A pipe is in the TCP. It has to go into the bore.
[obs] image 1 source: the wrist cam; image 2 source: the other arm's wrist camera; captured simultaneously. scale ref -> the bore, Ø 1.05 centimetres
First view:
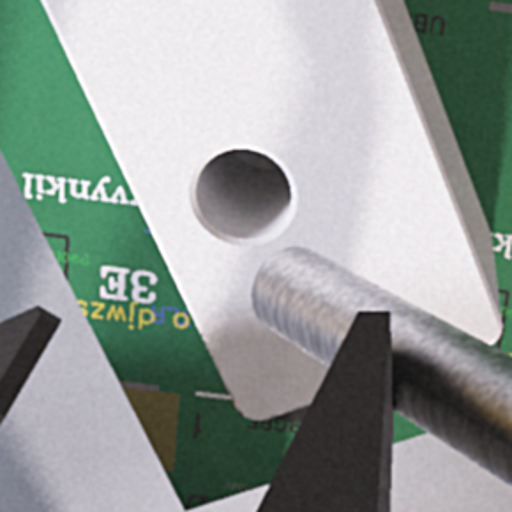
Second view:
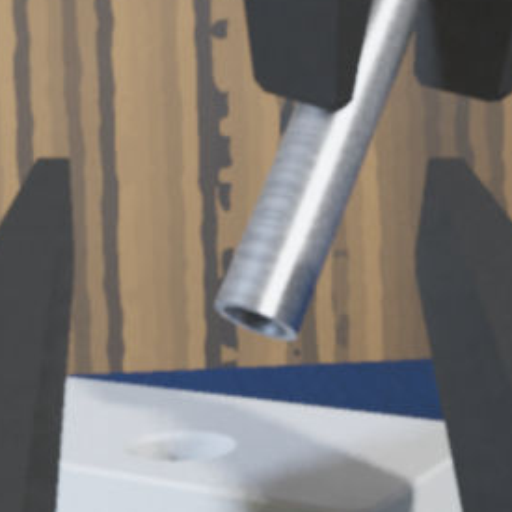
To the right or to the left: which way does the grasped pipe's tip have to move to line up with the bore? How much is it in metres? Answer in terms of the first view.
0.0075 m left

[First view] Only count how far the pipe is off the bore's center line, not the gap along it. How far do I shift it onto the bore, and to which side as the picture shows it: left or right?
7.5 mm to the left
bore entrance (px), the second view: [179, 445]
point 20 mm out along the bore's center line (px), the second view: [172, 251]
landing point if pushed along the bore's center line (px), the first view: [301, 243]
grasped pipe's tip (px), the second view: [255, 321]
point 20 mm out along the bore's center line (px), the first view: [216, 267]
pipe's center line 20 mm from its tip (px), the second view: [322, 152]
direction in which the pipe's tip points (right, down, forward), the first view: [-0.56, -0.26, 0.79]

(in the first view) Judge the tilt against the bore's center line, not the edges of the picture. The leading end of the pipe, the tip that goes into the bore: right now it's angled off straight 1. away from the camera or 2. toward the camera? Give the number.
1

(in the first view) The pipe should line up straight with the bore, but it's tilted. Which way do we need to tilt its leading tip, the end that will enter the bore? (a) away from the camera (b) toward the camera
b

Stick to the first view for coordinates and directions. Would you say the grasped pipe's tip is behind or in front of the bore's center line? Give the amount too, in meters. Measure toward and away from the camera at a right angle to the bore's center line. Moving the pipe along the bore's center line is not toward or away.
0.0033 m behind

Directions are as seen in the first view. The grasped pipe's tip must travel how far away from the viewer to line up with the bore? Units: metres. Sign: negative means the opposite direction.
-0.0033
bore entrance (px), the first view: [243, 196]
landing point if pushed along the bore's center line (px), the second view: [259, 445]
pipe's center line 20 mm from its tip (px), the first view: [396, 351]
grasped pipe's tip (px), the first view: [291, 289]

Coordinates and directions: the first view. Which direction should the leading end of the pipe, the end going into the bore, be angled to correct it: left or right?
right

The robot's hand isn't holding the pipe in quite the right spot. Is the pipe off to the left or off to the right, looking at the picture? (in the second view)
It's off to the right.

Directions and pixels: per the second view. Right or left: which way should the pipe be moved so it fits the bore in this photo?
left
